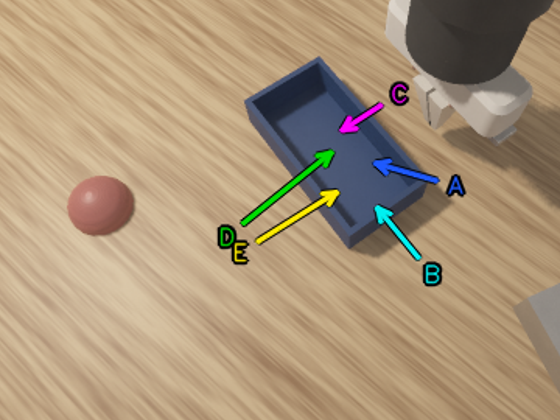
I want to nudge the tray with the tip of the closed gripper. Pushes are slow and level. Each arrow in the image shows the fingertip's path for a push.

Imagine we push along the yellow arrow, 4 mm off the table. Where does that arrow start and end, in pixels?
From [258, 241] to [336, 192]

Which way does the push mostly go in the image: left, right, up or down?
right

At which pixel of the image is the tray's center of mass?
[333, 151]

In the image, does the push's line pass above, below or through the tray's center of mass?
Below it

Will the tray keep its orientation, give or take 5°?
No.
